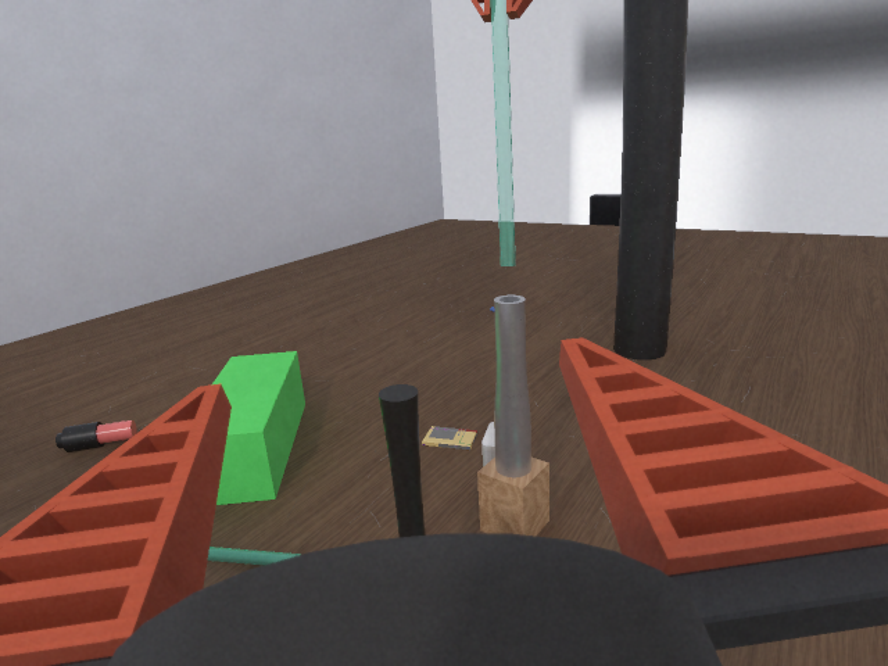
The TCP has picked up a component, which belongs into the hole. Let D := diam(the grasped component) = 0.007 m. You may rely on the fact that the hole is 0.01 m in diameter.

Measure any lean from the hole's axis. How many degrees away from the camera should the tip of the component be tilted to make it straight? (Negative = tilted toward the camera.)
2°

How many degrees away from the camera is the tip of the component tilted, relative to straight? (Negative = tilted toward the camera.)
-2°

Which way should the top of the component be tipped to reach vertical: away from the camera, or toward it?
toward
